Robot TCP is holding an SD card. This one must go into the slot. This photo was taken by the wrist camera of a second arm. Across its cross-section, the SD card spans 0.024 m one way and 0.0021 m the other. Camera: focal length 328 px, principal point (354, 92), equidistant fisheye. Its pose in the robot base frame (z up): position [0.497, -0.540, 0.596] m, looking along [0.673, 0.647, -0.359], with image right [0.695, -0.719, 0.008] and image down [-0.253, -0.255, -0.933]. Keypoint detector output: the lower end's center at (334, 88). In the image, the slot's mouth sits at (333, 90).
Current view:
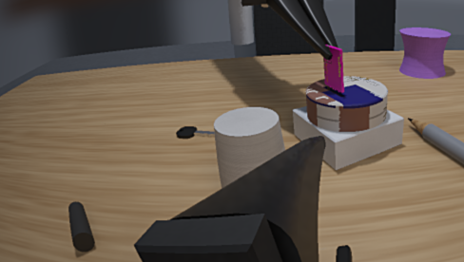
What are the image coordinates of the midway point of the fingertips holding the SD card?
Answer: (333, 56)
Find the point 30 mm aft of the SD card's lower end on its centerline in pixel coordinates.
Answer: (332, 49)
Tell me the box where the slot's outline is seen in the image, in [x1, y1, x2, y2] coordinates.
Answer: [322, 85, 346, 96]
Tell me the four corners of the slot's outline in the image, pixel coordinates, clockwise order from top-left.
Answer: (322, 86), (327, 85), (346, 95), (341, 96)
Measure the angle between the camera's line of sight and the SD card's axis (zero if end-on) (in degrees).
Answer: 70°
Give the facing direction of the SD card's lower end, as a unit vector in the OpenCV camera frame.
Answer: [0.03, 0.93, 0.36]
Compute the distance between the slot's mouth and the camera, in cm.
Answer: 24.8 cm
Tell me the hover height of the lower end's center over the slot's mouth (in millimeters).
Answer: 2.4 mm
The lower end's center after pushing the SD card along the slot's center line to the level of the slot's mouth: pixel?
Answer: (334, 91)
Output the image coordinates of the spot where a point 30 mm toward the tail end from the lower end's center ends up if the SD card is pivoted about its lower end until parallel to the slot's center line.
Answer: (333, 49)
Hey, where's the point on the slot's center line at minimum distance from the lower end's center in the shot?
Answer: (333, 87)
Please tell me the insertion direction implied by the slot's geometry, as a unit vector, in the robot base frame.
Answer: [0.00, 0.00, -1.00]
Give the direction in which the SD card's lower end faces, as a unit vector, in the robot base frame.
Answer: [0.03, -0.03, -1.00]
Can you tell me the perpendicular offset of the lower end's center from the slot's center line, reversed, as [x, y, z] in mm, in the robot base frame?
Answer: [0.1, 0.6, 0.0]
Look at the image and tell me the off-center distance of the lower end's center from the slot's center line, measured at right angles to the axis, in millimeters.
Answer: 0.6 mm
